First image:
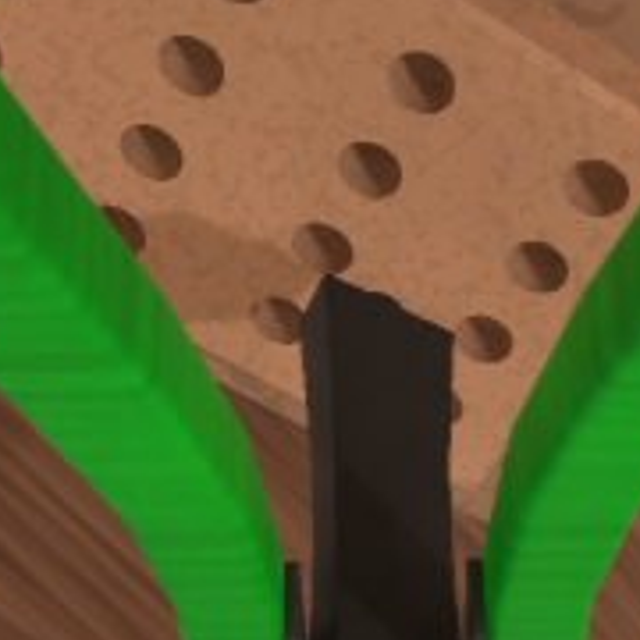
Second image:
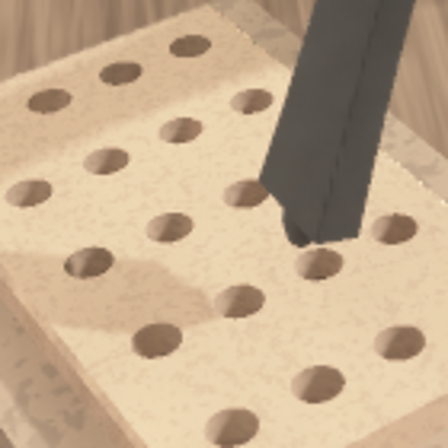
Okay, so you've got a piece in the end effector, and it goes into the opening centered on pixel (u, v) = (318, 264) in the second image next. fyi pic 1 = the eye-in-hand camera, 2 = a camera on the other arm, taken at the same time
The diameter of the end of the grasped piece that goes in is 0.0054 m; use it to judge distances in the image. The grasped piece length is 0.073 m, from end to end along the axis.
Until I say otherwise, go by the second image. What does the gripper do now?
Tilt the piece's tail end 19° left and 2° to the near side, pivoting on its tip. Move the piece 1.9 mm right and 6.8 mm to the far side. Then push it straight in.
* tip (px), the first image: x=375, y=304
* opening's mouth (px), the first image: x=369, y=170
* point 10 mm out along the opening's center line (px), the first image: x=344, y=245
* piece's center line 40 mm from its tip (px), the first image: x=383, y=566
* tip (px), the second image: x=298, y=240
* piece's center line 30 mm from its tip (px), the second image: x=360, y=17
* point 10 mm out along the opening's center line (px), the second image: x=309, y=200
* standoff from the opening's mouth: 9.6 mm
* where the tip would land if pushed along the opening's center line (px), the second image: x=307, y=302
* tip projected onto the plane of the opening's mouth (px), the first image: x=398, y=233
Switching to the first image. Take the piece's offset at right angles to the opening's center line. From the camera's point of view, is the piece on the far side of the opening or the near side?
The far side
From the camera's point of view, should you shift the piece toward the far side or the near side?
The near side
